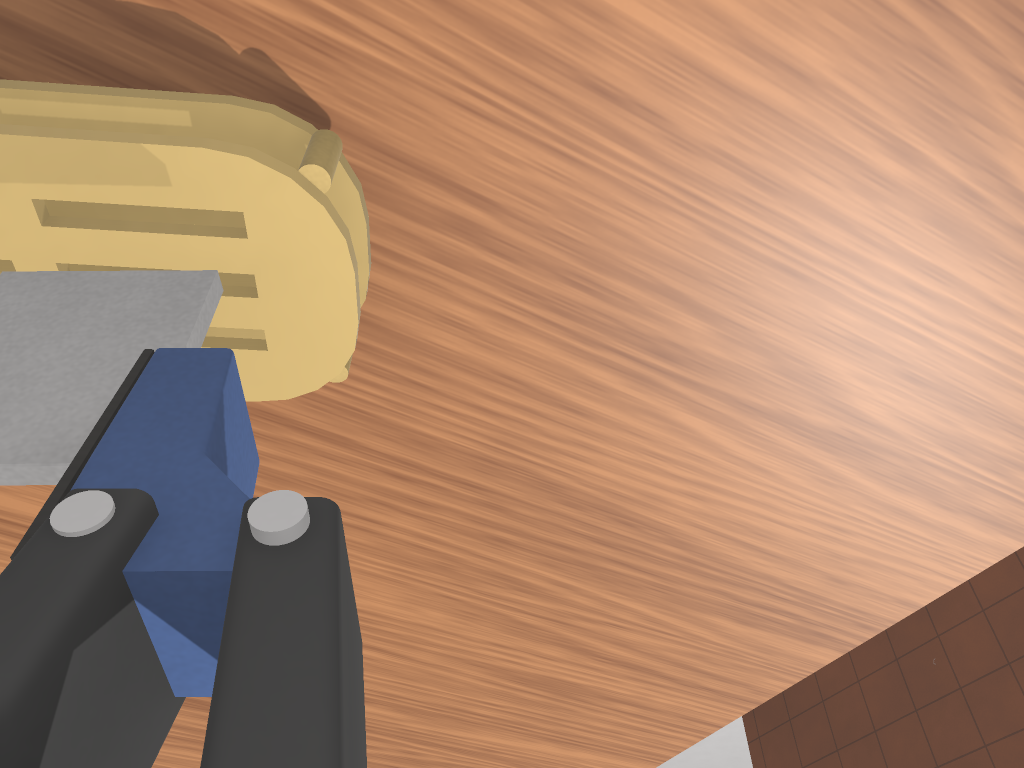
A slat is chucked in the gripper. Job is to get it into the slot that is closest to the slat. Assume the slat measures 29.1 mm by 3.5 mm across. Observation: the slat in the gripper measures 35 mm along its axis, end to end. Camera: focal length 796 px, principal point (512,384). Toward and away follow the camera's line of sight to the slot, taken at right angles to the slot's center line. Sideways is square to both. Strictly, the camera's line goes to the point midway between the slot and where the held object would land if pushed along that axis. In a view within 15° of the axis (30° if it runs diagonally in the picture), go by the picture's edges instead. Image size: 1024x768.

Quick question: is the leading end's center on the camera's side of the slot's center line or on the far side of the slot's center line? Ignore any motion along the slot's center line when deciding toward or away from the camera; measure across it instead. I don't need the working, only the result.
Far side
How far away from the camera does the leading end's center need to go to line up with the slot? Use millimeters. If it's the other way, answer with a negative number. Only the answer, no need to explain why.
-2.0
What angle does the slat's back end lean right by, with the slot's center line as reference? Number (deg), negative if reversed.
1
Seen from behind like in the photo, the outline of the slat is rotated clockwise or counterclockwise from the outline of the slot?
counterclockwise
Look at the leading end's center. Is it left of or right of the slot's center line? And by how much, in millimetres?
Right, 1.2 mm
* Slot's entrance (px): (141,219)
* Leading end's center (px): (115,280)
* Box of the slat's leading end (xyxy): [3, 269, 223, 291]
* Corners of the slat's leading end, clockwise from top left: (3,270), (217,269), (223,289), (13,291)
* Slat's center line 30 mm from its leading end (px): (24,440)
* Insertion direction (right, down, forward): [0.00, -0.69, 0.73]
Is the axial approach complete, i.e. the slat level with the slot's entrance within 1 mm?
No
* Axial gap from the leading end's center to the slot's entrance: 12.1 mm
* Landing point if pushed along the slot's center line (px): (144,232)
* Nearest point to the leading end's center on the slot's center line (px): (112,266)
